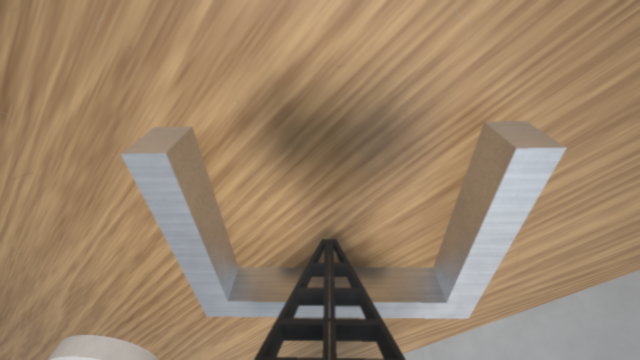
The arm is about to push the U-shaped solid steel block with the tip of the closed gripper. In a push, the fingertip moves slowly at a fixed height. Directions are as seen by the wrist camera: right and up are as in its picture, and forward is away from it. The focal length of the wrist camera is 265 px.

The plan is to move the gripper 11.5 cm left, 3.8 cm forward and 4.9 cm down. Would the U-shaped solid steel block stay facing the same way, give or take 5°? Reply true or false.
false
